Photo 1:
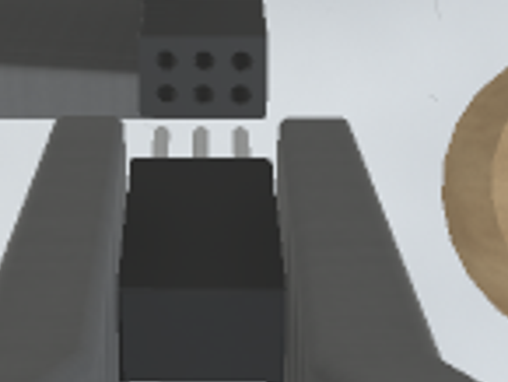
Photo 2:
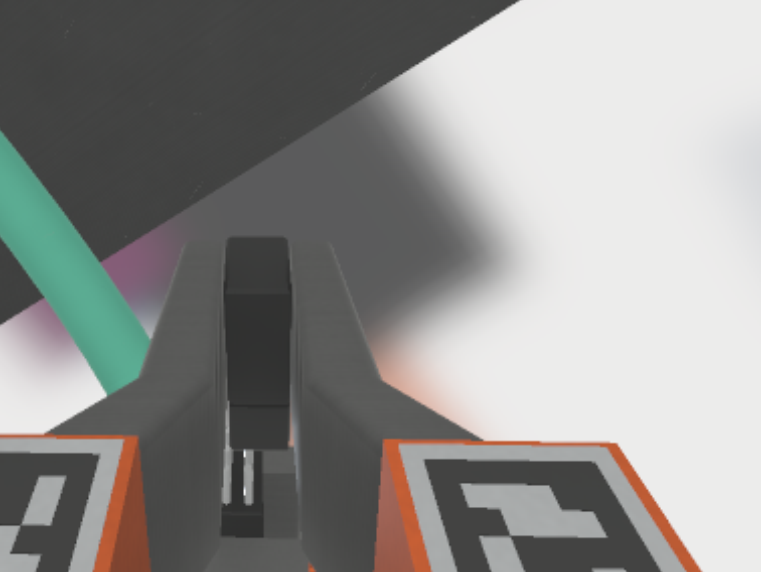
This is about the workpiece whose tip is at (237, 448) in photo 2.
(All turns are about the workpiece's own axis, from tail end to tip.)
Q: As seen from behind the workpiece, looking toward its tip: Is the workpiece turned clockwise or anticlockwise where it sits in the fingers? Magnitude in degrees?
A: 0°
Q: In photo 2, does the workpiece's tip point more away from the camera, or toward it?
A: toward
